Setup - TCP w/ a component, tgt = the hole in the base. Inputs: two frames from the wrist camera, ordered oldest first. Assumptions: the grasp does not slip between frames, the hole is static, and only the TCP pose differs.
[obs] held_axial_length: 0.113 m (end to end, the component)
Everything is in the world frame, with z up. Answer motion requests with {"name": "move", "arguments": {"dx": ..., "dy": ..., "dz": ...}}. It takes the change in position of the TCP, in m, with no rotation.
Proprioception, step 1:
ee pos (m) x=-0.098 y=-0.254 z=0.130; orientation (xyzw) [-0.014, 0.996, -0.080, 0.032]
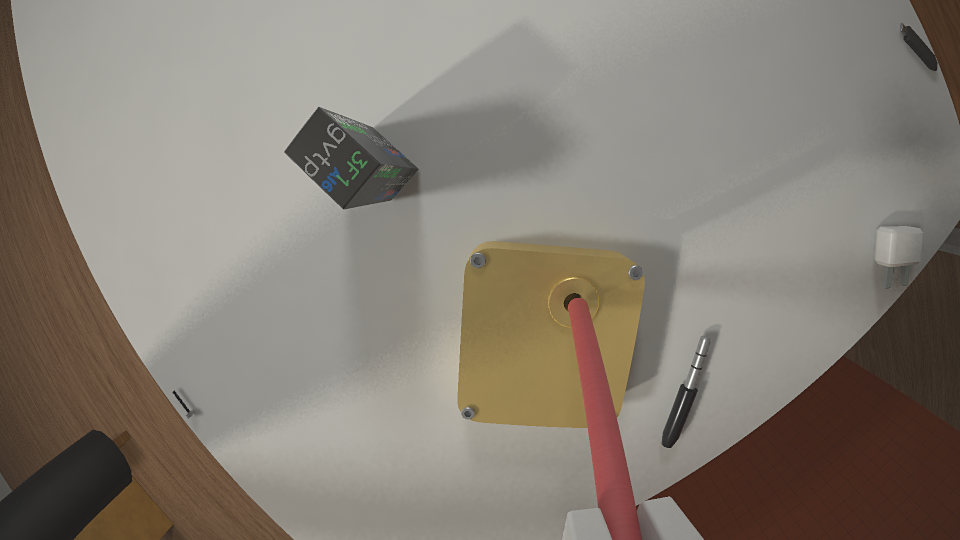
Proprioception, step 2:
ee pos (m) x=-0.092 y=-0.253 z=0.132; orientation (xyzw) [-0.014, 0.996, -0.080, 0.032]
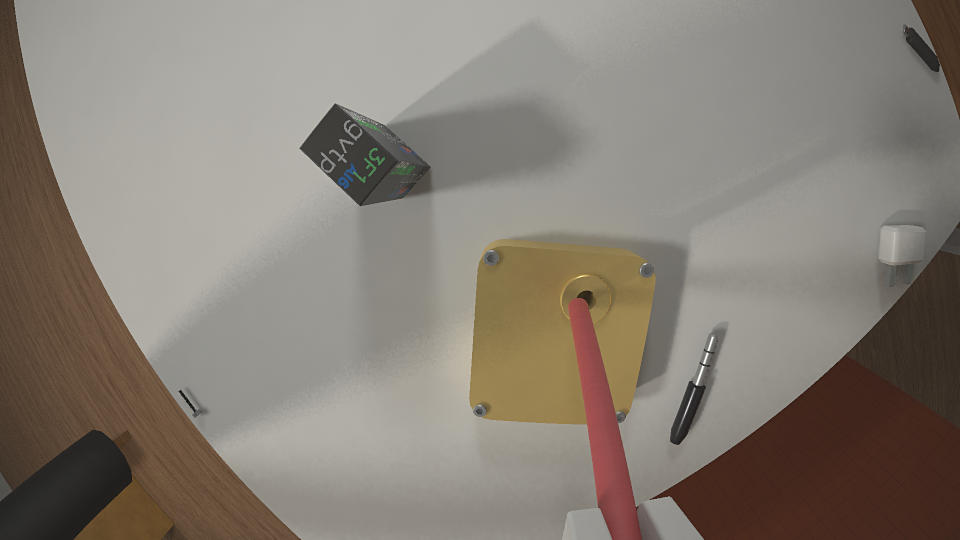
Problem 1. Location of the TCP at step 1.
x=-0.098 y=-0.254 z=0.130
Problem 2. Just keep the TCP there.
{"name": "move", "arguments": {"dx": 0.000, "dy": 0.000, "dz": 0.000}}
